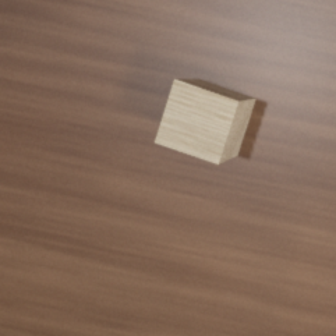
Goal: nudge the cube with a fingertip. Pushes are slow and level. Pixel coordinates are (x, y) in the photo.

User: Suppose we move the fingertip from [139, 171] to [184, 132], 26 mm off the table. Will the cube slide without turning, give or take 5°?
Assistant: No.
